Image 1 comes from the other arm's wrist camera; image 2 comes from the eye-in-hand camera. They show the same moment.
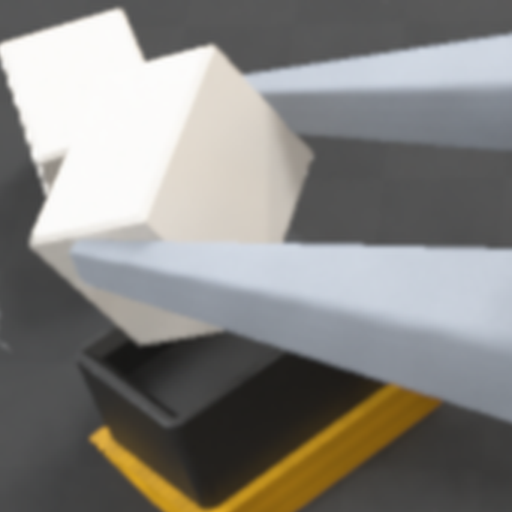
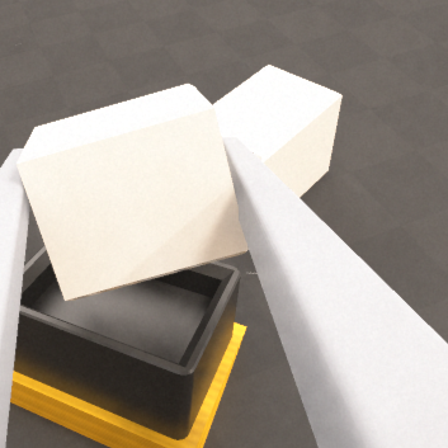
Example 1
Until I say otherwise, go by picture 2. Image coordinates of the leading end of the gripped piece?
[152, 252]

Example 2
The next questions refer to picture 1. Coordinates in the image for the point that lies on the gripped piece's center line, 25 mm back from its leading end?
[135, 157]

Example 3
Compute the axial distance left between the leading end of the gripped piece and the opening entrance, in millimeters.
9 mm

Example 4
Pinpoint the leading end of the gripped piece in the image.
[230, 251]

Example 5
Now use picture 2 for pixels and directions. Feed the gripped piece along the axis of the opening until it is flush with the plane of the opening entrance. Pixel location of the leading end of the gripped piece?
[151, 285]

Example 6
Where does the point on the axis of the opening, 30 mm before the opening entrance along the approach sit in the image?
[121, 158]

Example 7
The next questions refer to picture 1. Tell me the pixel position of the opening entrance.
[226, 316]

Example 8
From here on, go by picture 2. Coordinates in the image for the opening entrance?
[120, 283]

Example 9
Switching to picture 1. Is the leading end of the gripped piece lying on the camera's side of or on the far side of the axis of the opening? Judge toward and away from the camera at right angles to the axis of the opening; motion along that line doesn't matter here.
far side

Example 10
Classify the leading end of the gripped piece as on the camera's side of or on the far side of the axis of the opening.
far side

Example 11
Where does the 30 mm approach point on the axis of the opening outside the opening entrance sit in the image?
[167, 167]

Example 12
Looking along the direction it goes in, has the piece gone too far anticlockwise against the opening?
Yes

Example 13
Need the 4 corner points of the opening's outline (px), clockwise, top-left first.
[96, 349], [270, 234], [357, 283], [177, 407]

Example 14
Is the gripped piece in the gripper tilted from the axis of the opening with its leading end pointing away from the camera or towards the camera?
away

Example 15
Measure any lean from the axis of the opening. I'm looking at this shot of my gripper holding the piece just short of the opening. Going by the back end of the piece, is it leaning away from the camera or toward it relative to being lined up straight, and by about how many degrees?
Toward the camera, 4.2°

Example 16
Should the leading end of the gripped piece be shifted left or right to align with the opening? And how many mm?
left, 5 mm

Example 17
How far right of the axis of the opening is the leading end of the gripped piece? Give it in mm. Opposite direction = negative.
5

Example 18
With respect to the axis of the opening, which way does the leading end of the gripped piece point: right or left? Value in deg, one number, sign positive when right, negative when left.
20.0

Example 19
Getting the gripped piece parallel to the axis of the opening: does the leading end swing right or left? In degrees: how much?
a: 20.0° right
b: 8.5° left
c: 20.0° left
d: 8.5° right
c

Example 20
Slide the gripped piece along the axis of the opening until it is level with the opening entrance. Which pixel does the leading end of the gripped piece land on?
[246, 292]

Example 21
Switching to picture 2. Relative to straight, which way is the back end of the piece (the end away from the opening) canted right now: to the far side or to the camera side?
Far side
